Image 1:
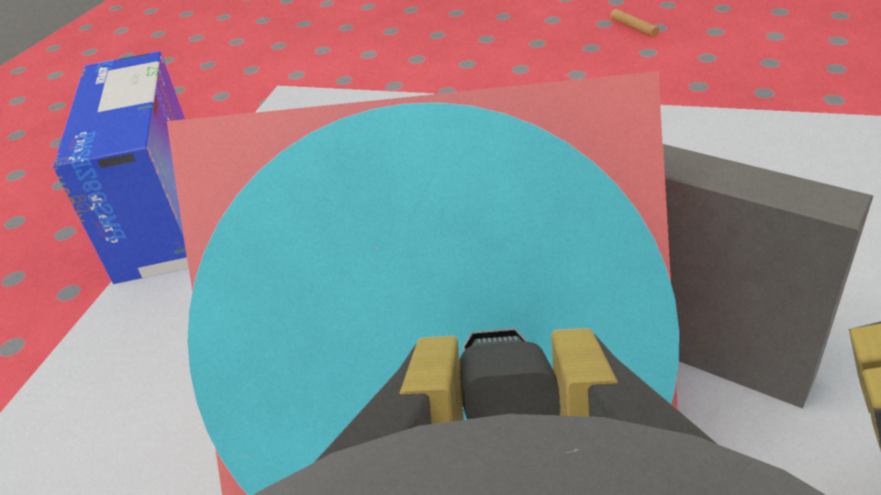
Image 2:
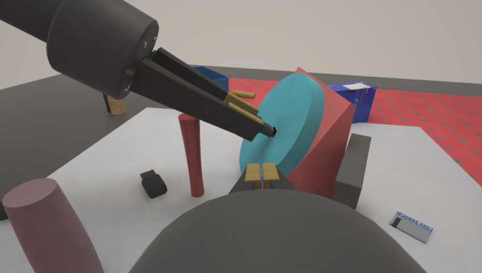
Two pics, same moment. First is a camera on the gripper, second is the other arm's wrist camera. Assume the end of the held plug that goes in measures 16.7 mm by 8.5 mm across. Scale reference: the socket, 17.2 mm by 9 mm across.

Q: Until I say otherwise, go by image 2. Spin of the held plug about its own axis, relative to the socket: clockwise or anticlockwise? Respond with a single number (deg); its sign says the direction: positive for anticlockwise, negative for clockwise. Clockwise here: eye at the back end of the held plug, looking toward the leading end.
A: -1
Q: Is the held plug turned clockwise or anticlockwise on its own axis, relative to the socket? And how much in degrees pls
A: clockwise, 1°
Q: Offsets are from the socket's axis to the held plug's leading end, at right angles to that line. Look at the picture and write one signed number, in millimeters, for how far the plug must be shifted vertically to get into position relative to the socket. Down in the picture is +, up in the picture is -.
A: -0.8 mm
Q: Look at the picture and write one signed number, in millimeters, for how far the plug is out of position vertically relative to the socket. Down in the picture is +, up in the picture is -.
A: +0.8 mm
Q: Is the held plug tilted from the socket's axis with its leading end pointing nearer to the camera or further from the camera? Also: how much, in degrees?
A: further, 3°
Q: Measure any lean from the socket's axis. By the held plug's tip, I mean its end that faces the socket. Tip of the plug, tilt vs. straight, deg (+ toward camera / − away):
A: -3°
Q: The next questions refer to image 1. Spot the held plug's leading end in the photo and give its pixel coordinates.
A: (497,352)
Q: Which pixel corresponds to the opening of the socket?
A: (495,346)
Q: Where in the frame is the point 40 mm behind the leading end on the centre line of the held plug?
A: (512,400)
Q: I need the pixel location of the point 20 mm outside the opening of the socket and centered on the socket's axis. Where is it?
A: (497,368)
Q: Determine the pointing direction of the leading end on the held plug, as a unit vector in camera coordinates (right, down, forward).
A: [-0.01, -0.14, 0.99]
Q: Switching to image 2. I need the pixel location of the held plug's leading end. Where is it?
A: (270,131)
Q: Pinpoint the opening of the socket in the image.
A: (273,131)
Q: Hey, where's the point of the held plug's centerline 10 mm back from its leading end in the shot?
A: (263,127)
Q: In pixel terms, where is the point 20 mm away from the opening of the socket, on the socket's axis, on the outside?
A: (258,124)
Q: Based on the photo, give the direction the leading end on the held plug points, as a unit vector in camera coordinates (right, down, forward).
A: [0.84, 0.40, 0.37]
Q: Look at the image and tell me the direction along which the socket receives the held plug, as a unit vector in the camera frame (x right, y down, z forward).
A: [0.85, 0.42, 0.33]
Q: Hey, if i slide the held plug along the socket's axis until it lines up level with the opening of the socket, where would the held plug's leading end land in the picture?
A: (273,132)
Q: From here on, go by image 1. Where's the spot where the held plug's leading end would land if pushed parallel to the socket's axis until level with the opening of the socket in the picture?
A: (497,348)
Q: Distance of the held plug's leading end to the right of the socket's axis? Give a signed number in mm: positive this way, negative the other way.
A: 0.6
